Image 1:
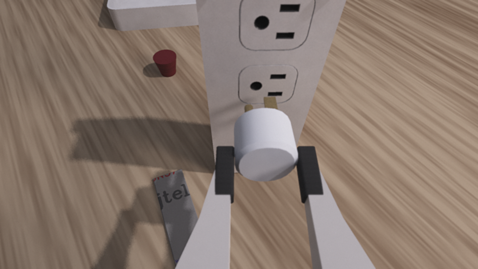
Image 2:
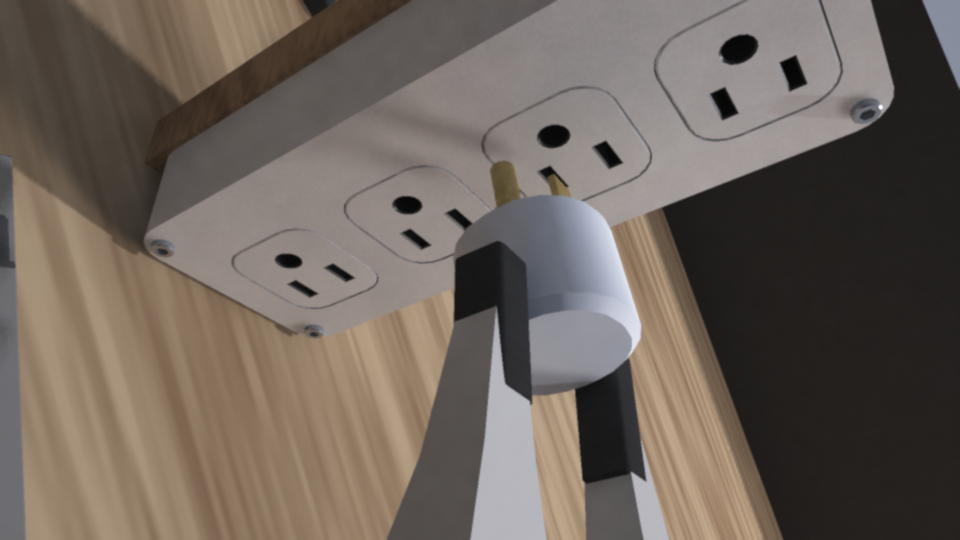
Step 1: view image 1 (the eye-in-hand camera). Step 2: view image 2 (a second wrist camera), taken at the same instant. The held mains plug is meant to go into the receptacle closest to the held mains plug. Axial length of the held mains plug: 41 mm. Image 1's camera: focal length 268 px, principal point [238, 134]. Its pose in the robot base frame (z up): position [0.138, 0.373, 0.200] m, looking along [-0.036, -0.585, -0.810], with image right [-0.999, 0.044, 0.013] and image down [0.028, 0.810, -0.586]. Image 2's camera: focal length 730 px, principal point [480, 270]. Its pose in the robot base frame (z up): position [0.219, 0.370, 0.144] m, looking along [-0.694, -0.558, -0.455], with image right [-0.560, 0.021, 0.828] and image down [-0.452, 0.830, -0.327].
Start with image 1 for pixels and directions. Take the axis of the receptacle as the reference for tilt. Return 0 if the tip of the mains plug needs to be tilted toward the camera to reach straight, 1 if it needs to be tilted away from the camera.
0
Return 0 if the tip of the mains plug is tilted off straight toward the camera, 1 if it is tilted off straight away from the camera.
1
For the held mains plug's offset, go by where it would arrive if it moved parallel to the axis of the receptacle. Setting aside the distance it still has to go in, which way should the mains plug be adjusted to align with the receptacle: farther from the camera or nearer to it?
Nearer
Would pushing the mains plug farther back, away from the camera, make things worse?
Yes
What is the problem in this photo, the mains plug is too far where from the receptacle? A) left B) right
A
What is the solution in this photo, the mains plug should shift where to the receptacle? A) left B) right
B
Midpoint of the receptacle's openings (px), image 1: [267, 85]
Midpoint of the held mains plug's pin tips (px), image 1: [259, 106]
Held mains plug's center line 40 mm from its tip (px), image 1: [266, 164]
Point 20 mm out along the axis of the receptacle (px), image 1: [271, 114]
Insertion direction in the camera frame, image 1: [-0.04, -0.81, 0.59]
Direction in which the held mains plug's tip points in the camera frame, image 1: [-0.03, -0.73, 0.69]
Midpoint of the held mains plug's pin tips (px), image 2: [518, 184]
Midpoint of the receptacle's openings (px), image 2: [567, 153]
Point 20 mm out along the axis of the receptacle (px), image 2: [577, 232]
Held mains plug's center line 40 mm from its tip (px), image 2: [555, 353]
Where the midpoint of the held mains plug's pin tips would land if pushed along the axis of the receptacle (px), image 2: [516, 161]
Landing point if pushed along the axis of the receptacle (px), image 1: [258, 98]
